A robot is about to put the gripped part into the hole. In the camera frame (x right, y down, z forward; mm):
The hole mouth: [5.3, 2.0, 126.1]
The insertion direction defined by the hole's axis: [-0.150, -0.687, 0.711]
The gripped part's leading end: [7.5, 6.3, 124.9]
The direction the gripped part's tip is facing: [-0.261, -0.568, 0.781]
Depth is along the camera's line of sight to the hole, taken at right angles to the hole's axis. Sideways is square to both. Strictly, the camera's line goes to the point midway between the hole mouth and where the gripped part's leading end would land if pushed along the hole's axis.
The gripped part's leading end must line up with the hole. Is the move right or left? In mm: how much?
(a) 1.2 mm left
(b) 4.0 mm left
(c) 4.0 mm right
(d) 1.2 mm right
a

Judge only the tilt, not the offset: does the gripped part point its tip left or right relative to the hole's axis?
left

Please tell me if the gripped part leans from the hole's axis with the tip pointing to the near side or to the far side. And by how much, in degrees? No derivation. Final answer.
6 deg to the far side

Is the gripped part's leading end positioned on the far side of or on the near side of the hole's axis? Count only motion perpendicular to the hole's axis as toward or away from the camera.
far side
